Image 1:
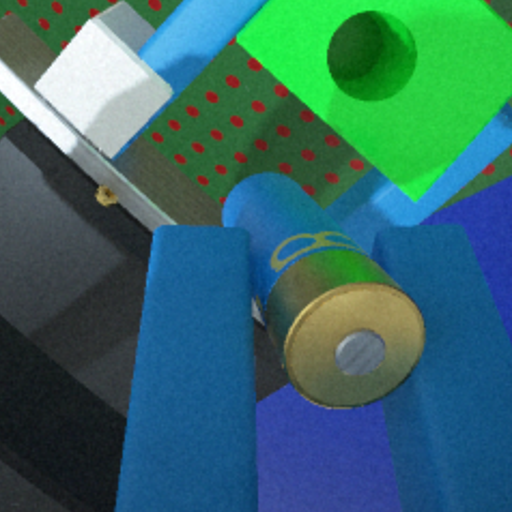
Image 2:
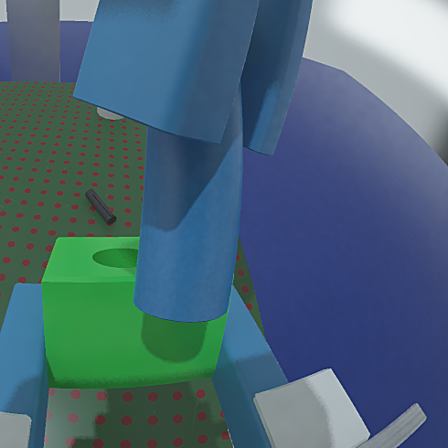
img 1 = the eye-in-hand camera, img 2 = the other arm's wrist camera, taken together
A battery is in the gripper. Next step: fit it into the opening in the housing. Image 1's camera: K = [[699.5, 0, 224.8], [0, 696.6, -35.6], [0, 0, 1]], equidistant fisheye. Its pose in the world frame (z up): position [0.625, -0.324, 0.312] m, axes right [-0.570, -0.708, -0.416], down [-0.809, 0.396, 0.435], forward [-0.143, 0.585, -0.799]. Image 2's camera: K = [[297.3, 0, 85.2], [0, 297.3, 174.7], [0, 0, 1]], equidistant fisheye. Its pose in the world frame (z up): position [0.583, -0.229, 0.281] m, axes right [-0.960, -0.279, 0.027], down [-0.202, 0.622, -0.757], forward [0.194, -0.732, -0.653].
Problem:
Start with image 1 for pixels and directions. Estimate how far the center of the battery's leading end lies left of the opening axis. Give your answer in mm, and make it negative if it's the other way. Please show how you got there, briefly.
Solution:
Tip at (266, 214), opening at (372, 56)
Gap along the axis ≈ 2.3 mm
Pushed straight in, it lands at (265, 209)
Its miss has a component of 104.9 px left
Scale that way ≈ 6.12 px/mm
Offset = 104.9 / 6.12 = 17.1 mm
So: +17.1
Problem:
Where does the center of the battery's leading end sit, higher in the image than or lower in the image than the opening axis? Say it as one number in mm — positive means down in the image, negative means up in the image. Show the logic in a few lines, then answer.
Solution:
Tip at (266, 214), opening at (372, 56)
Gap along the axis ≈ 2.3 mm
Pushed straight in, it lands at (265, 209)
Its miss has a component of 152.7 px down in the image
Scale that way ≈ 5.96 px/mm
Offset = 152.7 / 5.96 = 25.6 mm
So: +25.6
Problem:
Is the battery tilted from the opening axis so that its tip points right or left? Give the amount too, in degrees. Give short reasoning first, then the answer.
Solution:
Tip at (266, 214)
50 mm back along its center line: (357, 349)
If it were straight, that would be at (280, 371)
The difference has a component of 77.3 px right
At about 10.56 px/mm, that's 77.3 / 10.56 = 7.3 mm
Its tail end leans asin(7.3 / 50) = 8° that way, so its tip points left
So: Left, 8°
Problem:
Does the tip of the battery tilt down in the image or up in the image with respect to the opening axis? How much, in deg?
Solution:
Down, 2°
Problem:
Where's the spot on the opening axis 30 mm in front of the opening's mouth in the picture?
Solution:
(417, 78)
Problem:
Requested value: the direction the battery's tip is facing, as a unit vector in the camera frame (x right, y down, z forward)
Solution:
[-0.12, 0.08, 0.99]
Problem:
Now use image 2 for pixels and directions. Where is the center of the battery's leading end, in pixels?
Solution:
(180, 305)
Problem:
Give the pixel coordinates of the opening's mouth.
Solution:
(123, 257)
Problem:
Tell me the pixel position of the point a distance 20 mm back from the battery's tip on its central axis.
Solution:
(193, 170)
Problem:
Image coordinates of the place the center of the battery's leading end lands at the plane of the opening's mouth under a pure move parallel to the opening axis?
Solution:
(178, 319)
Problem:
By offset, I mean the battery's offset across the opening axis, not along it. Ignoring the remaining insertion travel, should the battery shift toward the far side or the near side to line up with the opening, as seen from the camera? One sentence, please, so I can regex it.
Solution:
It should shift toward the far side.
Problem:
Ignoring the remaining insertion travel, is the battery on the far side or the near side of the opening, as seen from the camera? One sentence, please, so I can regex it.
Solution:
It is on the near side.
